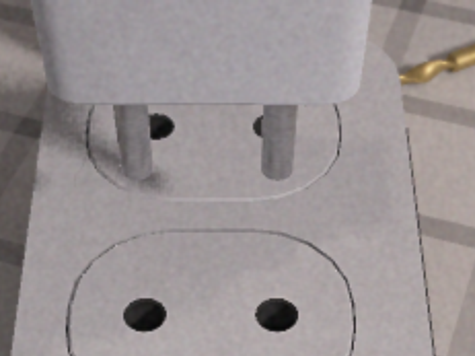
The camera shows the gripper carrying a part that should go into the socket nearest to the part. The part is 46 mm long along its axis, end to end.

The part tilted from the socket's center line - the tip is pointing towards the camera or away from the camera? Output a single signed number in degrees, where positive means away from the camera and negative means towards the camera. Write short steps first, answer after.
Tip at (207, 171)
20 mm back along its center line: (203, 46)
If it were straight, that would be at (203, 41)
The difference has a component of 5.2 px towards the camera
At about 5.5 px/mm, that's 5.2 / 5.5 = 0.9 mm
Its back end leans asin(0.9 / 20) = 3° that way, so its tip points away from the camera
Answer: 3

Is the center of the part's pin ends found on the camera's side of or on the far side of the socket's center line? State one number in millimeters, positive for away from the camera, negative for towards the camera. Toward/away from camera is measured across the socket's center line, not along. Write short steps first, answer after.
Tip at (207, 171), socket at (210, 314)
Gap along the axis ≈ 15.6 mm
Pushed straight in, it lands at (209, 251)
Its miss has a component of 63.5 px away from the camera
Scale that way ≈ 5.23 px/mm
Offset = 63.5 / 5.23 = 12.1 mm
Answer: 12.1

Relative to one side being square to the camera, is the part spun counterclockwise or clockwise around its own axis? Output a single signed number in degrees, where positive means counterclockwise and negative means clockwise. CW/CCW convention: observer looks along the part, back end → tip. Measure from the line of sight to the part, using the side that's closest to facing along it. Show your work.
Across its tip, its midline runs from (122, 170) to (292, 171)
Square to the camera, that would run from (122, 173) to (292, 169)
So it's rolled about 2° clockwise
Answer: -2
